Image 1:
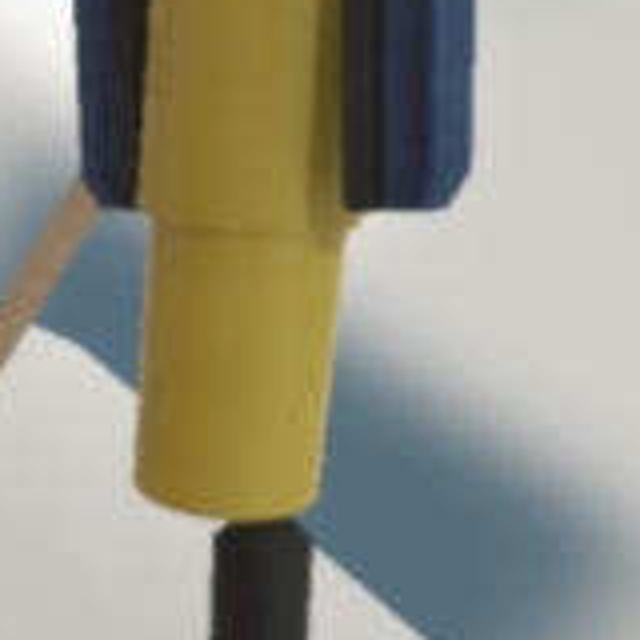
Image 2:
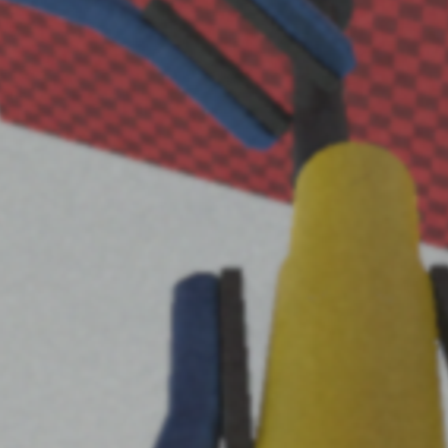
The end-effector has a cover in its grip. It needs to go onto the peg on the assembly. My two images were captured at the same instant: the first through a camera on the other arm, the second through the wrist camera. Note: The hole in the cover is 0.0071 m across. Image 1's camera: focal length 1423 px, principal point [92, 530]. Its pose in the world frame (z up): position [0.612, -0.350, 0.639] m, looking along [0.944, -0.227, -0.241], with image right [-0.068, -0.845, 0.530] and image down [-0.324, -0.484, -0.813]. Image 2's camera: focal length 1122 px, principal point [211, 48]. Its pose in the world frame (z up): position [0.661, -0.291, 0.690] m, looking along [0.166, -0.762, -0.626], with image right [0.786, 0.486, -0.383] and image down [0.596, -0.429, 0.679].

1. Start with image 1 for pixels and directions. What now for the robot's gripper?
Tilt the cover's rear end 3° left, pivoting on its leading end. Shift the cover 2.7 mm right and 1.7 mm toward the camera. Then slide it straight on.
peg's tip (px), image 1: [263, 522]
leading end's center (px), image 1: [223, 490]
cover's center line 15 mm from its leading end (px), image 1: [244, 261]
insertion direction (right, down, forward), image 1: [0.00, 0.95, 0.32]
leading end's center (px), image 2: [355, 194]
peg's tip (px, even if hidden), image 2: [323, 191]
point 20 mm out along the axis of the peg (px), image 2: [329, 299]
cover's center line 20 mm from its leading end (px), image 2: [352, 307]
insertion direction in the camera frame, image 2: [0.07, -0.35, 0.93]
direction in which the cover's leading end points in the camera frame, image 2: [0.13, -0.36, 0.92]
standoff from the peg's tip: 1.5 mm
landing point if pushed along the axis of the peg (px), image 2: [354, 187]
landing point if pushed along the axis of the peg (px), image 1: [222, 512]
